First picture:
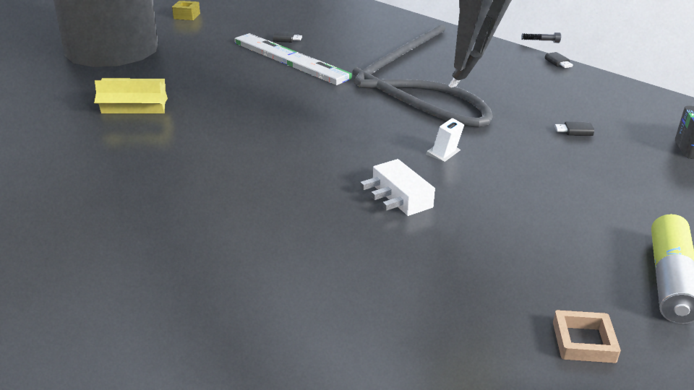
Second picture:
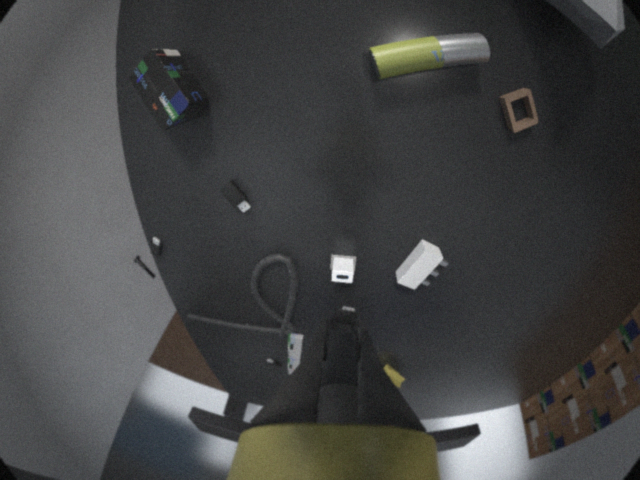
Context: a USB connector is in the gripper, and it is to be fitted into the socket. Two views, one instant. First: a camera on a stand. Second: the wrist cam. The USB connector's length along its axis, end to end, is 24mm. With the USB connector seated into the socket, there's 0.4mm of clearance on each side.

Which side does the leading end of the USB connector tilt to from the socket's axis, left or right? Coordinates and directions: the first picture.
Left

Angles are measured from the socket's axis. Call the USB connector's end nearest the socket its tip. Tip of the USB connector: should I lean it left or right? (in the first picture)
Right.

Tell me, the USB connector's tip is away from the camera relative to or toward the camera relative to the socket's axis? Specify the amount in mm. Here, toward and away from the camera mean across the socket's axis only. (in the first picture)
Toward, 2.9 mm

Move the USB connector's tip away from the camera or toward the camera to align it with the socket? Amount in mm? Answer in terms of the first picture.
Away, 2.9 mm

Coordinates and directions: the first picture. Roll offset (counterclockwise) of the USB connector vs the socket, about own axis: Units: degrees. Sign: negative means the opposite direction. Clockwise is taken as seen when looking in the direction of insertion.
0.0

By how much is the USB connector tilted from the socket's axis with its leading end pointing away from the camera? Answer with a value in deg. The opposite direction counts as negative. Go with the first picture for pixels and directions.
-6.5

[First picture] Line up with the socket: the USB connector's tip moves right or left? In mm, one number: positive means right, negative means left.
7.2

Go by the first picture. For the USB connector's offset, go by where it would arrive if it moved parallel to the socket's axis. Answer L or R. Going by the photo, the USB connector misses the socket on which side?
L
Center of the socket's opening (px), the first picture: x=452, y=125
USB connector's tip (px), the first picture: x=452, y=85
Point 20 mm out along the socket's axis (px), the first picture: x=460, y=98
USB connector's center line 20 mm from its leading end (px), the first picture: x=471, y=59
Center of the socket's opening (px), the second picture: x=342, y=277
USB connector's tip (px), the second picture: x=348, y=308
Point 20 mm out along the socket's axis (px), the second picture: x=341, y=293
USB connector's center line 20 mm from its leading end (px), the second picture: x=341, y=323
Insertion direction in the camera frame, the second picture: [0.11, -0.42, 0.90]
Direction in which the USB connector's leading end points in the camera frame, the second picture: [0.30, -0.17, 0.94]
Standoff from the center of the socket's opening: 28.4 mm
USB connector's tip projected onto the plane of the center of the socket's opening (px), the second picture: x=349, y=283
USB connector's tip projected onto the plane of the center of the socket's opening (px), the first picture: x=440, y=124

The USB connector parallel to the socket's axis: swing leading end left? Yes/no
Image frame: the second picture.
Yes

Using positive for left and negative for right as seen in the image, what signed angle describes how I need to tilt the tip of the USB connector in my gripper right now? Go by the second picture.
11.3°
